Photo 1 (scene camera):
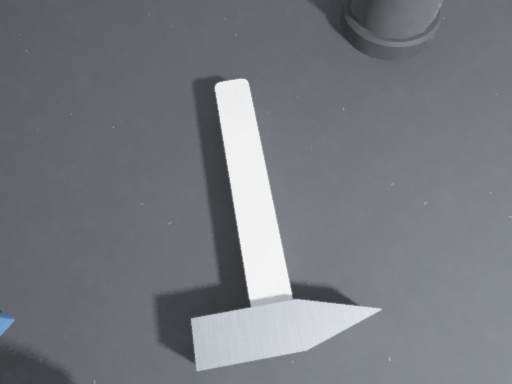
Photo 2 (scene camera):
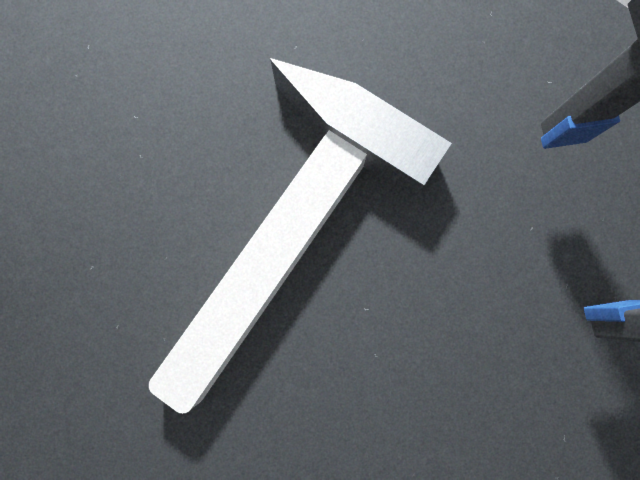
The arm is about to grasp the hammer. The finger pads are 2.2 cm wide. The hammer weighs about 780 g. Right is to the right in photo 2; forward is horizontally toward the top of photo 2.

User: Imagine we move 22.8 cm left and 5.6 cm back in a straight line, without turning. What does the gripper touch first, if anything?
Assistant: Nothing
